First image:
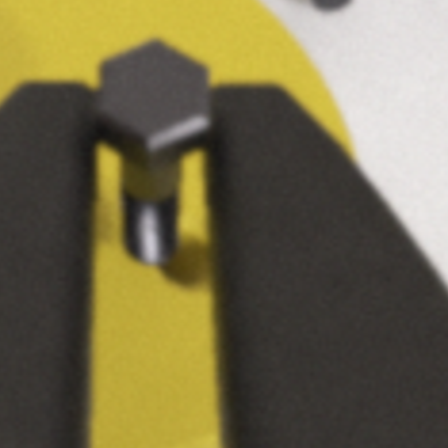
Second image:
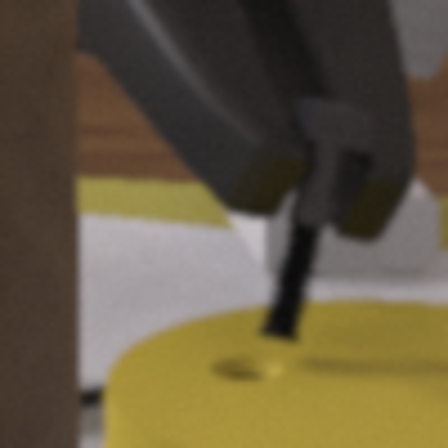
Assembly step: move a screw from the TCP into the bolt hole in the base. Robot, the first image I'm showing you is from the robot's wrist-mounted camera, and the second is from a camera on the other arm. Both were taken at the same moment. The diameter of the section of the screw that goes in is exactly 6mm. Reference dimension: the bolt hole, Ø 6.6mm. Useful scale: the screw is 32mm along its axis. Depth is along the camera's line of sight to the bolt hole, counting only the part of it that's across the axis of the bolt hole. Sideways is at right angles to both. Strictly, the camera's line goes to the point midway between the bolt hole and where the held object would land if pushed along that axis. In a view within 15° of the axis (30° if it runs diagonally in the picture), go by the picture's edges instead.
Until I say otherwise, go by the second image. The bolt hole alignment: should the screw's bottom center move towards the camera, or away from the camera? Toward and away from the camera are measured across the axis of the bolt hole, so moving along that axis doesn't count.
Towards
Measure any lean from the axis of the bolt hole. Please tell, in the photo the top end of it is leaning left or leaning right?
right
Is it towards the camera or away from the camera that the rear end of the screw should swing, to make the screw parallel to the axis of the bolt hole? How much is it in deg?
Towards, 14°
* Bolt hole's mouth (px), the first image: (187, 251)
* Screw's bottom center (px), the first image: (149, 239)
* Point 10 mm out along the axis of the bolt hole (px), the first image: (220, 203)
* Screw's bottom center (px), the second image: (278, 339)
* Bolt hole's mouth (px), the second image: (246, 368)
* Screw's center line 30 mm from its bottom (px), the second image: (335, 118)
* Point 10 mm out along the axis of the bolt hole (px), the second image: (249, 294)
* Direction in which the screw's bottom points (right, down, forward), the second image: [-0.23, 0.96, -0.13]
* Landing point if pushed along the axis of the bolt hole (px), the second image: (277, 361)
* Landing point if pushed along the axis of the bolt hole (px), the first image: (140, 254)
